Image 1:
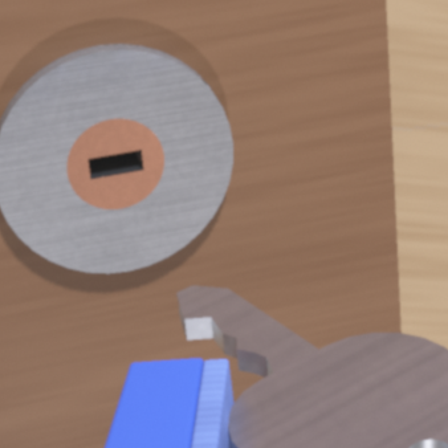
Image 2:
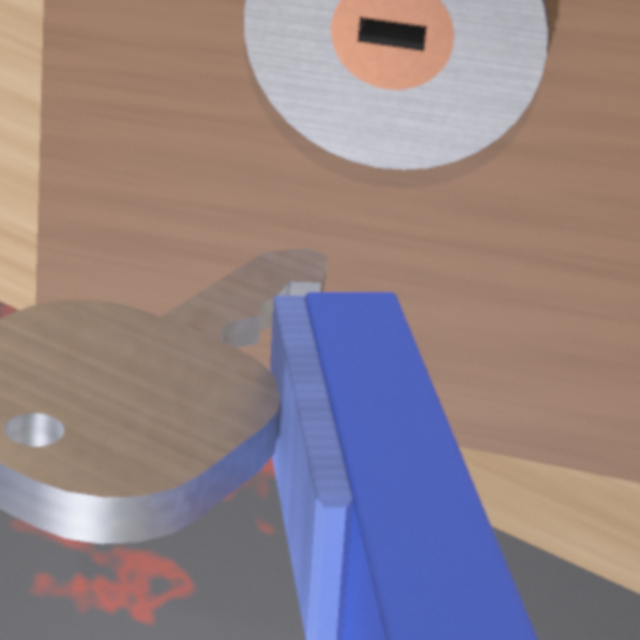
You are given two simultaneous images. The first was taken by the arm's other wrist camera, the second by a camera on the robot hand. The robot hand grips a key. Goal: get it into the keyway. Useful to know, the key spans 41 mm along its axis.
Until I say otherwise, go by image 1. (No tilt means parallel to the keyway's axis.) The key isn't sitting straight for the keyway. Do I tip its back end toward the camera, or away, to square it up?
Toward
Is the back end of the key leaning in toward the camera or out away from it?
away
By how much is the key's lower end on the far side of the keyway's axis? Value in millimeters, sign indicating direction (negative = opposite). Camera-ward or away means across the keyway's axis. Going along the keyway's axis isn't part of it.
-2.8
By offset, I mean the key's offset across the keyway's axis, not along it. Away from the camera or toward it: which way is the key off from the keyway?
toward
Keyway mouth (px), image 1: (116, 164)
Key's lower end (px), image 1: (185, 299)
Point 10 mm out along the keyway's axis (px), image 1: (130, 195)
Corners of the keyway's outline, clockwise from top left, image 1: (87, 158), (141, 149), (143, 170), (90, 179)
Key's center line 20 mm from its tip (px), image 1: (309, 385)
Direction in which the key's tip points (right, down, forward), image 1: [-0.63, -0.31, 0.71]
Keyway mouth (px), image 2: (391, 33)
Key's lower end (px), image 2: (316, 264)
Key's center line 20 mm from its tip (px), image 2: (174, 358)
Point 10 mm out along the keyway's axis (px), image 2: (377, 73)
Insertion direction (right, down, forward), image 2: [0.30, -0.36, 0.88]
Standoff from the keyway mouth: 42.7 mm
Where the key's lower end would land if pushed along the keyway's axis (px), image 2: (389, 59)
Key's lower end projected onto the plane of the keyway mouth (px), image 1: (113, 143)
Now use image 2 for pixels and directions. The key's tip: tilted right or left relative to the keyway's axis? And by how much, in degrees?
22° right
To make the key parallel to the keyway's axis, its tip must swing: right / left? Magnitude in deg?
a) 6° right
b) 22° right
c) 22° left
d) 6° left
c
